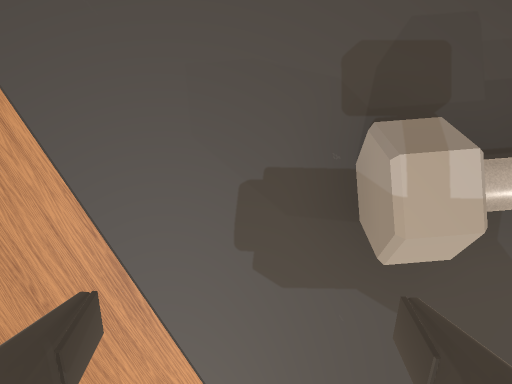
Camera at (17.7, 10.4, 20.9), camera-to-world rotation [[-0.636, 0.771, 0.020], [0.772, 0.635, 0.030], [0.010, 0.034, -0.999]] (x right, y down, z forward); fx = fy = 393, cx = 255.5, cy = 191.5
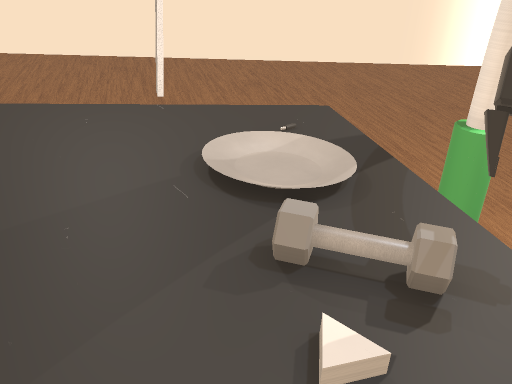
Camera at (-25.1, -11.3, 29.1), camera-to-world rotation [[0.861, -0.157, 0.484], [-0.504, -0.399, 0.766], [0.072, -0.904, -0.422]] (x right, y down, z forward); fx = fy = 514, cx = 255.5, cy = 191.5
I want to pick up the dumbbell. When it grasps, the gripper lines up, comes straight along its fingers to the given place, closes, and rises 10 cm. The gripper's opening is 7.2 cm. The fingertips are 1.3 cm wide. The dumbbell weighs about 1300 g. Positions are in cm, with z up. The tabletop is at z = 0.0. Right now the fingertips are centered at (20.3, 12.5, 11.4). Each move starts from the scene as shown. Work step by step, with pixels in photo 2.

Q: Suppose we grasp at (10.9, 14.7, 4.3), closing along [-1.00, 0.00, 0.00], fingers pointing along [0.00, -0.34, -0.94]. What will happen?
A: Open fingertips: (401, 269) and (455, 252)
Their height above the table: 4.3 cm
Way in: a finger hits the dumbbell at (450, 234).
Answer: A finger hits the dumbbell on the way in.

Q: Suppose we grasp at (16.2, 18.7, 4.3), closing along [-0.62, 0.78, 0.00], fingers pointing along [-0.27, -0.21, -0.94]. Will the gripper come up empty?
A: Open fingertips: (401, 222) and (472, 238)
Their height above the table: 4.3 cm
Way in: clear.
Between the pads: nothing. They close 0.6 cm short of it.
Answer: Yes
